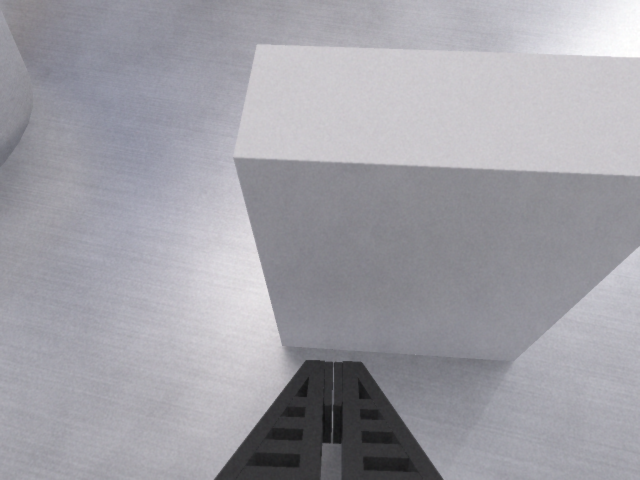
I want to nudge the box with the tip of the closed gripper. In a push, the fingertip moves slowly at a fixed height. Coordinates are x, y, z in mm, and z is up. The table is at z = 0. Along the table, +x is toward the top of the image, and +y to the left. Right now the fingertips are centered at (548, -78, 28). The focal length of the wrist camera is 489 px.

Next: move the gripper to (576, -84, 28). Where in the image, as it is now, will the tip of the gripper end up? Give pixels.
(355, 278)

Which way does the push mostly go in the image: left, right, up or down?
up

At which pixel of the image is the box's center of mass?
(417, 242)

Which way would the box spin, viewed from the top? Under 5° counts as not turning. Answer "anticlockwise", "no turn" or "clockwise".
clockwise
